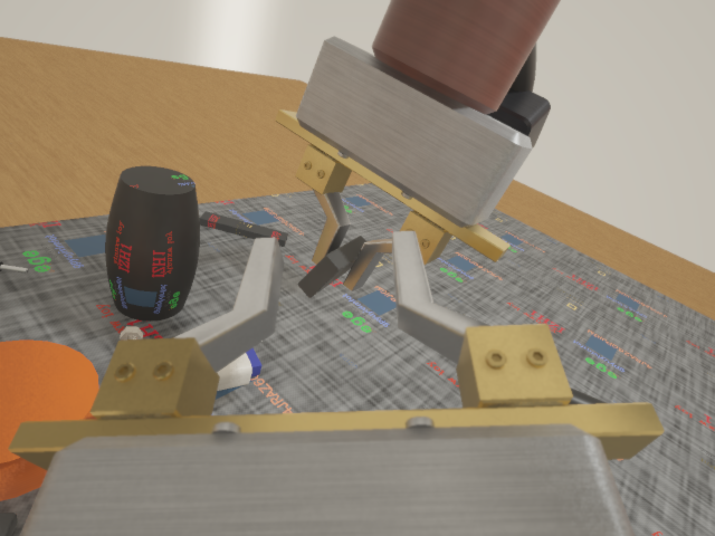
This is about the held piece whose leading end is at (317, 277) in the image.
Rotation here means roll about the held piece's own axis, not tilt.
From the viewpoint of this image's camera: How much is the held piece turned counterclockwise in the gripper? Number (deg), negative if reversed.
-18.0
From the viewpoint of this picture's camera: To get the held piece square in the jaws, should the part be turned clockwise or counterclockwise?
counterclockwise
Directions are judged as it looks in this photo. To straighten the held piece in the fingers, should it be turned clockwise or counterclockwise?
counterclockwise
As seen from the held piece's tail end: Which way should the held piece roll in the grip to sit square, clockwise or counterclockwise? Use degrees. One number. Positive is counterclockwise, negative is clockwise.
-18.0
